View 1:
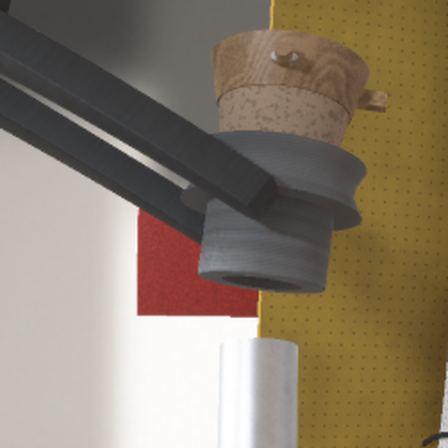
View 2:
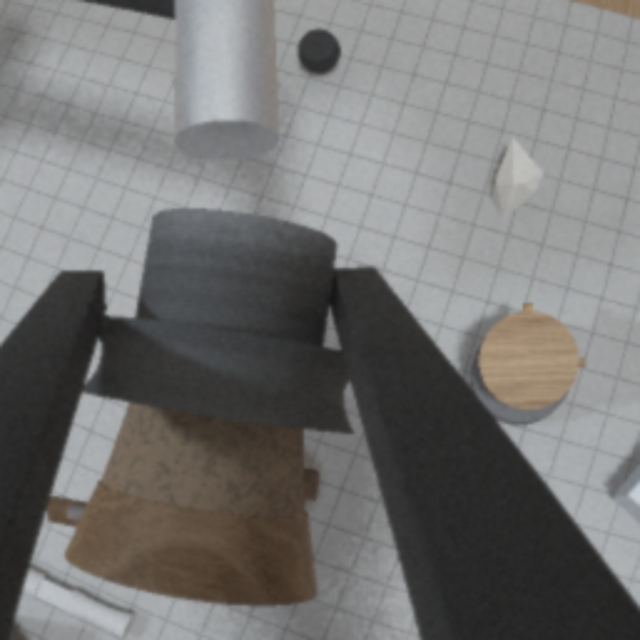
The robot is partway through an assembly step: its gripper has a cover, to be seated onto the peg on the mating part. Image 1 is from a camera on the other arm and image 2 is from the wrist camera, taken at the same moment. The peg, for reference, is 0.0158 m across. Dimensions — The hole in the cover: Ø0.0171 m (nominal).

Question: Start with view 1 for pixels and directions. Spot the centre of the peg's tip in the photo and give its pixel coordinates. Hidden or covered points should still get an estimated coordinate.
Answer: (258, 346)

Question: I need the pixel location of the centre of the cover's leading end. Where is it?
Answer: (261, 283)

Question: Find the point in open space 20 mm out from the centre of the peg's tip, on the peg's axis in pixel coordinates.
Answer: (260, 253)

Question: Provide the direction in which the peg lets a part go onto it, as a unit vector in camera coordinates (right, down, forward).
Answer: [-0.02, 0.99, -0.15]

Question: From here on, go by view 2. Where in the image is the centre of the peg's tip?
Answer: (226, 141)

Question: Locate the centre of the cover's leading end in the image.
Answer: (244, 231)

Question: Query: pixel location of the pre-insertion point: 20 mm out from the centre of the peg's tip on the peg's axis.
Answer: (228, 270)

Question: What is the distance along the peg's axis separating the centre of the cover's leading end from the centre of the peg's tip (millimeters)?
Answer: 14

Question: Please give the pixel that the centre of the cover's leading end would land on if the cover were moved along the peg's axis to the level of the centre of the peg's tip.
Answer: (243, 141)

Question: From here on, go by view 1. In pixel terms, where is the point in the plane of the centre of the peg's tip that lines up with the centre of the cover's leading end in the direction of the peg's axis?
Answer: (260, 348)

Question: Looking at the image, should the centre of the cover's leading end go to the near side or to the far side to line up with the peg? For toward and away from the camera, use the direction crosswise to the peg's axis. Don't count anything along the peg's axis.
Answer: near side

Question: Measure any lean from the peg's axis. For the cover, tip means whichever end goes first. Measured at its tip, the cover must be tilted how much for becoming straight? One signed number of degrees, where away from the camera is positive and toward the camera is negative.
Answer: -10°

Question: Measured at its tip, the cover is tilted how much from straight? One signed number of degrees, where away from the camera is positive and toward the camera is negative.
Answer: +10°

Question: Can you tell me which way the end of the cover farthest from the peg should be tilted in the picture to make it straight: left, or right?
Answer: Left

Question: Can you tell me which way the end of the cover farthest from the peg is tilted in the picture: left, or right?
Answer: Right
